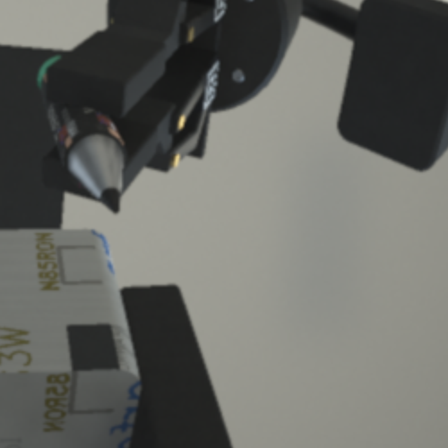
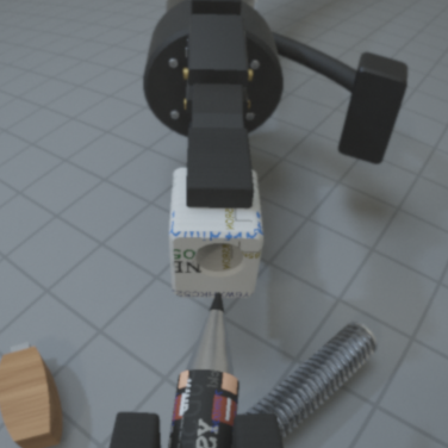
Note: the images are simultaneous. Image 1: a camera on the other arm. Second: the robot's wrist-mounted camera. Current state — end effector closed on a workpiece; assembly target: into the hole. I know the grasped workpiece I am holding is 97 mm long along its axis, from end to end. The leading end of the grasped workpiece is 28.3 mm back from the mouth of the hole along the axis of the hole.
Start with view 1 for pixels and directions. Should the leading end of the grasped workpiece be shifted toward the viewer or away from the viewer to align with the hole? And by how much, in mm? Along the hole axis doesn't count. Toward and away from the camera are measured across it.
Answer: Toward, 6 mm

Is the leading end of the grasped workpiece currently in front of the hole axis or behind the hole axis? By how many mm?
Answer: Behind, 6 mm

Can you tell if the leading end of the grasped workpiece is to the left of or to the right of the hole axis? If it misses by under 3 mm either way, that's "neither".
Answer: Right

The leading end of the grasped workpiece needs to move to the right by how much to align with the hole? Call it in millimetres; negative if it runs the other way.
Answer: -20

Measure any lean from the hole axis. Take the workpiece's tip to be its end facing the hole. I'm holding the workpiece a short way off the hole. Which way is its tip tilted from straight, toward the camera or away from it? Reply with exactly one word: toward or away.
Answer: toward

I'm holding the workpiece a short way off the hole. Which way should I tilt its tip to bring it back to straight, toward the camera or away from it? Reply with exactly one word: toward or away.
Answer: away

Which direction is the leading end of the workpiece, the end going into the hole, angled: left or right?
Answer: right

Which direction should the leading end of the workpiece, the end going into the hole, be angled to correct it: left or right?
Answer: left

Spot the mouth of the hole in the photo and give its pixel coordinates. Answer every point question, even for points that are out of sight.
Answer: (21, 292)

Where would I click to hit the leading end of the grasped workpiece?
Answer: (116, 210)

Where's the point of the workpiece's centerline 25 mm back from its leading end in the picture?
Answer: (96, 163)

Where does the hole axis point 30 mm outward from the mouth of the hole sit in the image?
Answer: (16, 201)

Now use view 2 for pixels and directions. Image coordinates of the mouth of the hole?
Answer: (219, 260)

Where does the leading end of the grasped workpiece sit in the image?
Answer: (218, 293)

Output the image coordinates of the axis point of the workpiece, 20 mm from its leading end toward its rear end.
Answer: (211, 357)

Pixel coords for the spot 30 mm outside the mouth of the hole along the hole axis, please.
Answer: (220, 334)

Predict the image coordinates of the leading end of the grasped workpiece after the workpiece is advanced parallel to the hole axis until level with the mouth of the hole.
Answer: (217, 220)

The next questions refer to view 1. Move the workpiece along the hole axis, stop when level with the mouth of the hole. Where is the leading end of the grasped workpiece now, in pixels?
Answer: (139, 296)
